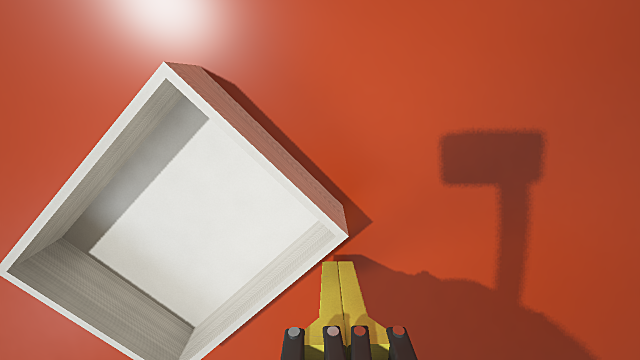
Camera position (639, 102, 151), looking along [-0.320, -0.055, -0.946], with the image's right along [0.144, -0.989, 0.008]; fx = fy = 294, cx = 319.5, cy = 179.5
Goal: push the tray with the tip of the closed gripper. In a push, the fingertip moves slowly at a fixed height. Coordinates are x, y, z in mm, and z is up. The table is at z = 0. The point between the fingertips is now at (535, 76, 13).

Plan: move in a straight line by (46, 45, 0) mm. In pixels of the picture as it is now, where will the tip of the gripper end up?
(264, 193)

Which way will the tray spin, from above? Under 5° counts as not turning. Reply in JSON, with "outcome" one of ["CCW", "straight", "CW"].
{"outcome": "CCW"}
